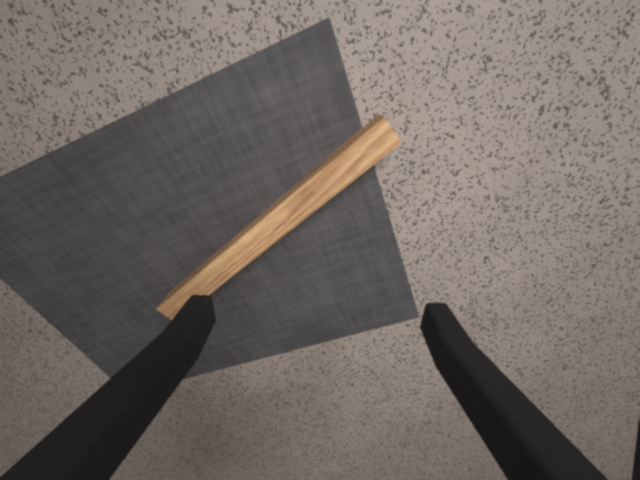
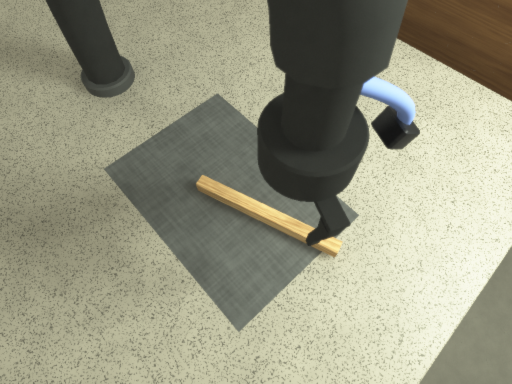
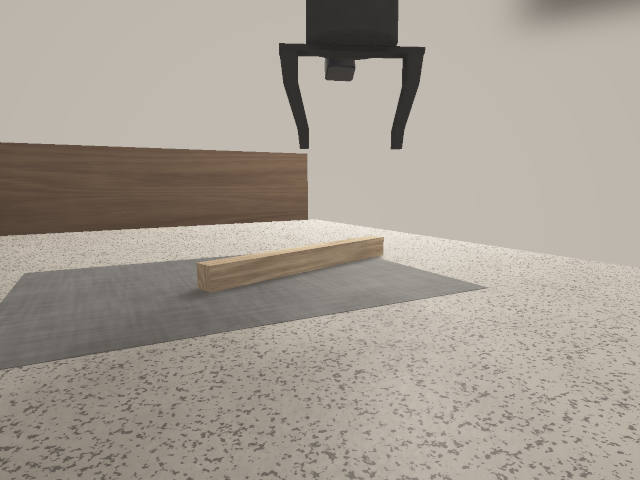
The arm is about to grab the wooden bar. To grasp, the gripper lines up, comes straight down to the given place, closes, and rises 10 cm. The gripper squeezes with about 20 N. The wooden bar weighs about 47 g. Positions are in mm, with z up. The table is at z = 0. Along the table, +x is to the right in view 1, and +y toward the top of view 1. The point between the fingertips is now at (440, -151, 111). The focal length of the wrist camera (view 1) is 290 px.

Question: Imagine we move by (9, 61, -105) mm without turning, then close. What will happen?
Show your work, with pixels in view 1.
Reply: Open fingertips: (270, 111) and (403, 115)
Their height above the table: 6 mm
Way in: clear.
The fingers overlap it by 14 mm from their tips.
They only catch its edge, so the first finger pushes it aside.
Answer: A finger catches its edge, and pushes it aside.

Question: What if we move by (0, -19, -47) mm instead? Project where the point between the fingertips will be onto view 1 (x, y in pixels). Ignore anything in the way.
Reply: (320, 280)

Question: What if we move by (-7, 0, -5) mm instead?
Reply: (301, 303)
